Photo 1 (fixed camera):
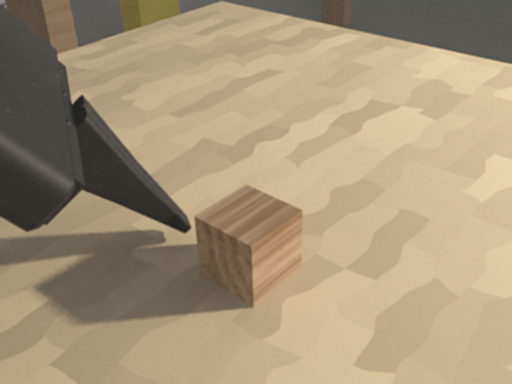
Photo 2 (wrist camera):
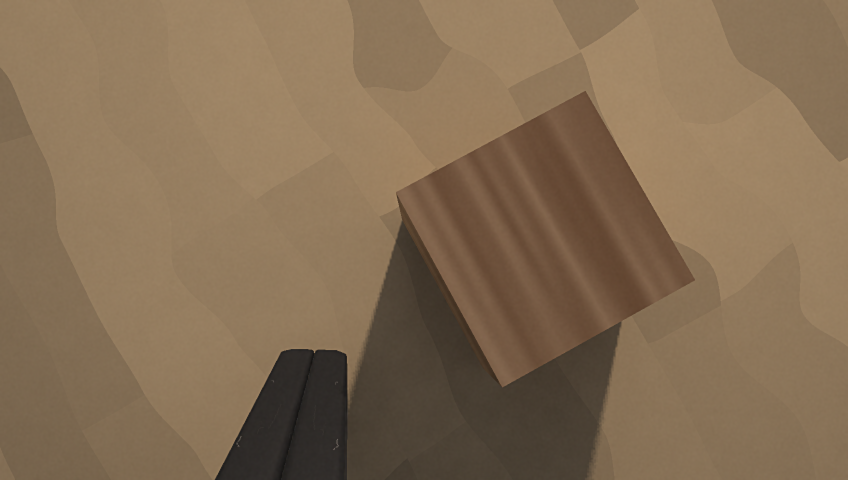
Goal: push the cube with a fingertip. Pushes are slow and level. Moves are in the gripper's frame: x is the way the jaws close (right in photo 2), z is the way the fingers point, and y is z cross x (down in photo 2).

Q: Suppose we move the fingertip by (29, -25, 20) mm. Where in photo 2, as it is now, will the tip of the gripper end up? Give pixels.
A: (460, 207)

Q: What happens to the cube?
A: It slides, and turns clockwise by about 20° (seen from above).
